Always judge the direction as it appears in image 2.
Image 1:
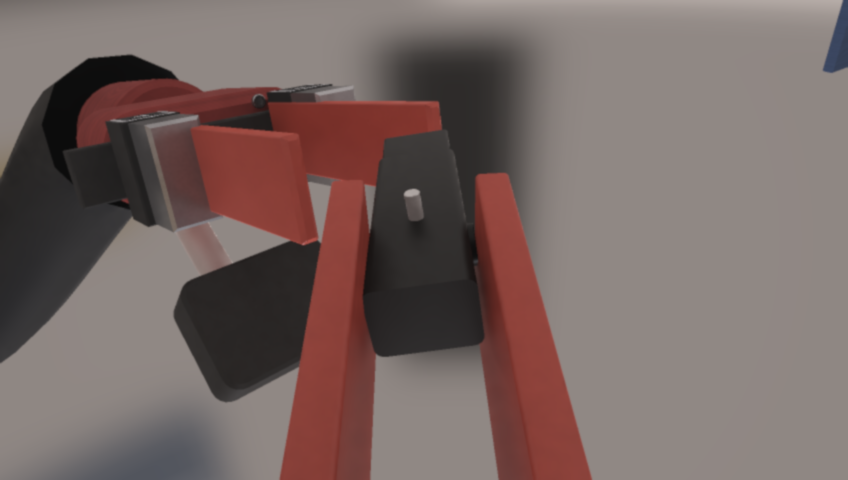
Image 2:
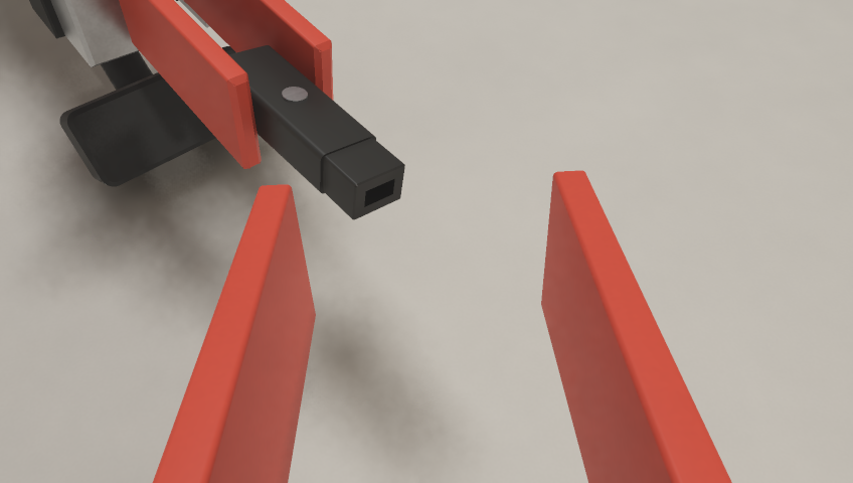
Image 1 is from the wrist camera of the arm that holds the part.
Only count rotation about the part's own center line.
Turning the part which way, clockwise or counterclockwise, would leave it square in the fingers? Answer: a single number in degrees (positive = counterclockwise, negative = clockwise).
6.7
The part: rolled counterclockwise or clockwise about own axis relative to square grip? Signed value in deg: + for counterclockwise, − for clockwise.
-6.7
